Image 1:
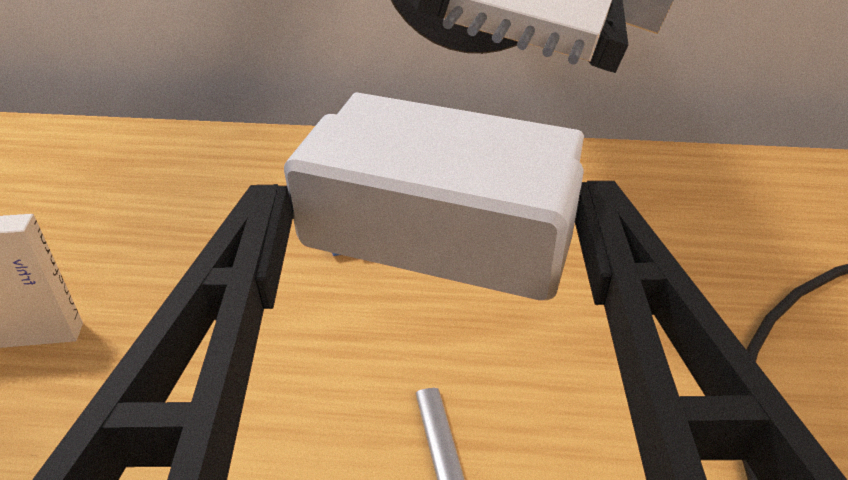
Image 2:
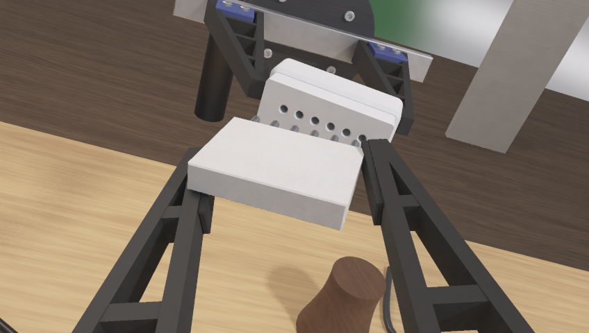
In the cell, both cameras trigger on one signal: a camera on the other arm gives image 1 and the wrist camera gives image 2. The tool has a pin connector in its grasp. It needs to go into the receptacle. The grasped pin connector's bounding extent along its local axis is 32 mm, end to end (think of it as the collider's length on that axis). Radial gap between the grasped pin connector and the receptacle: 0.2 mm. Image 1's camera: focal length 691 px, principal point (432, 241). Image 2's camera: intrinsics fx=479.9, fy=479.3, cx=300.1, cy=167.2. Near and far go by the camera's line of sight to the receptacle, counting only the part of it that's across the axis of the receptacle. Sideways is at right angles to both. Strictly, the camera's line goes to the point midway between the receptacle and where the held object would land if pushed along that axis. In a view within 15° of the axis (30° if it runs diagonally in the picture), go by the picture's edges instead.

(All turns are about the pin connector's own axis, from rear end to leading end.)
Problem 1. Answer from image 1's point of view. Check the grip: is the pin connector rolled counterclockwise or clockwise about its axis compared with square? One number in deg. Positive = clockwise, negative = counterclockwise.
-10

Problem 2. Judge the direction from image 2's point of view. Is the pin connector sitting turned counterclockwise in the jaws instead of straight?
no

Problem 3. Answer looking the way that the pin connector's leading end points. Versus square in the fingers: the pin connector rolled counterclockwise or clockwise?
clockwise
